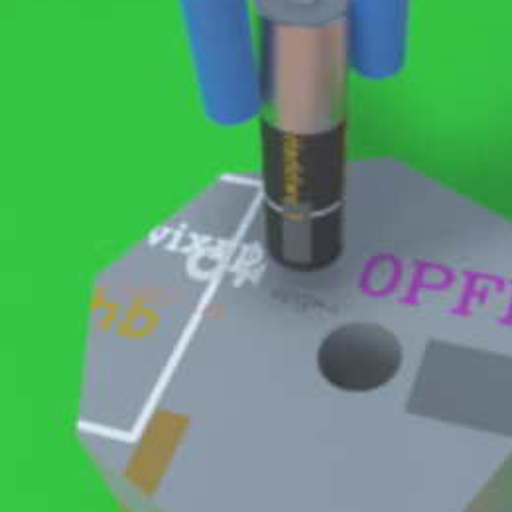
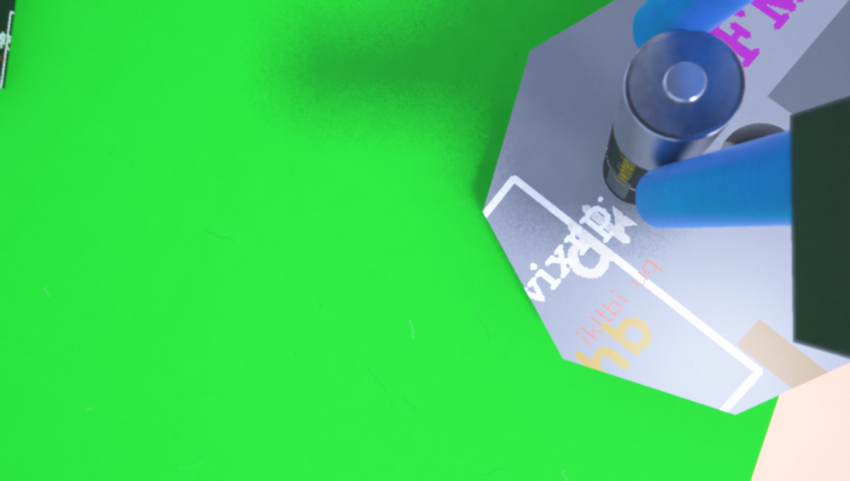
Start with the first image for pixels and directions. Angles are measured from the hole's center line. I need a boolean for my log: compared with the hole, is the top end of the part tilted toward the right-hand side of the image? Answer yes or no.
yes
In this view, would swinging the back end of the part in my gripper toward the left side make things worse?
No
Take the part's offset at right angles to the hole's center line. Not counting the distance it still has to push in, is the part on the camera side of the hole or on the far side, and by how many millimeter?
On the far side, 28.2 mm.
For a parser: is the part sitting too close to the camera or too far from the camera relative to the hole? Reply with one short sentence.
It is too far from the camera.
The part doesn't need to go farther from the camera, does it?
No, it doesn't.
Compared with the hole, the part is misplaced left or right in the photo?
Left
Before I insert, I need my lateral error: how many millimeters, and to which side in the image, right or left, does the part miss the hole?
8.6 mm, left
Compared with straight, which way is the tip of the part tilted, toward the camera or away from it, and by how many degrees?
Toward the camera, 2°
